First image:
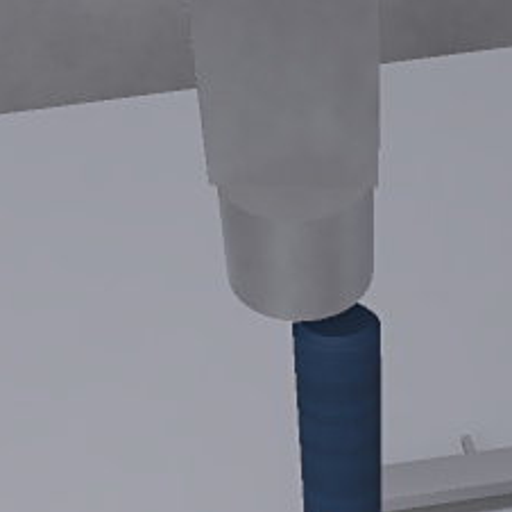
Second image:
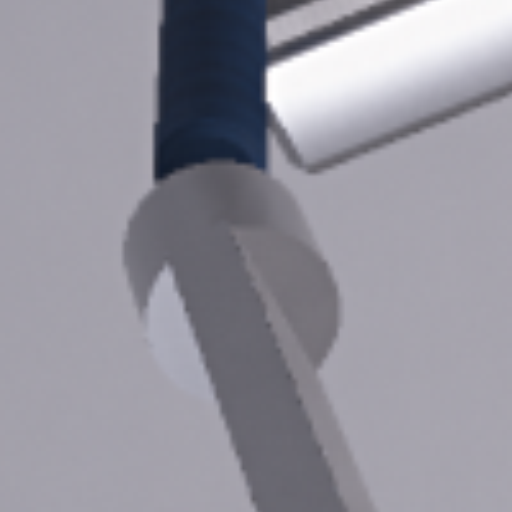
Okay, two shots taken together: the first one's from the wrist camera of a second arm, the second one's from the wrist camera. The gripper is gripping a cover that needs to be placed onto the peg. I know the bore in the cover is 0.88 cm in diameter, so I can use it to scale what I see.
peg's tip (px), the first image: [336, 317]
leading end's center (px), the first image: [300, 271]
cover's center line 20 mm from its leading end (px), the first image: [290, 76]
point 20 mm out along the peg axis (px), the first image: [328, 106]
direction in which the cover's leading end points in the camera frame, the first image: [-0.02, 0.58, 0.81]
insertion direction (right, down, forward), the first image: [0.00, 0.73, 0.68]
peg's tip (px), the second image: [211, 177]
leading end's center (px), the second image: [216, 247]
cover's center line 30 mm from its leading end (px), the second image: [295, 448]
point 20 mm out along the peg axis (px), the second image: [208, 328]
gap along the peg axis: 4.1 mm
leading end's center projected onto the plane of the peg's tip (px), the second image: [217, 218]
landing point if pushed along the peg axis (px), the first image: [302, 310]

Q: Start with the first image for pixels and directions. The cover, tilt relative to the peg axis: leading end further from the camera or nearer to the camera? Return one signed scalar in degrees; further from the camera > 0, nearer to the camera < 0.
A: 11.4

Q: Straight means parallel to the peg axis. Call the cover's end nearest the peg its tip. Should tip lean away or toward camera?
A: toward

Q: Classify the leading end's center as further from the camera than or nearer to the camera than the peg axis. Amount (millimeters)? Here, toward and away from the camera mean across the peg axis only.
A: further, 1.3 mm

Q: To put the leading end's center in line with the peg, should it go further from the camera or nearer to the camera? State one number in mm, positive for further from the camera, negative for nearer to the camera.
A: -1.3

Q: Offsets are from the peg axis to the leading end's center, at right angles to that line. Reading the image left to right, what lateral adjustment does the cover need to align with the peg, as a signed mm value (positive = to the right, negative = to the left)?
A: +3.0 mm
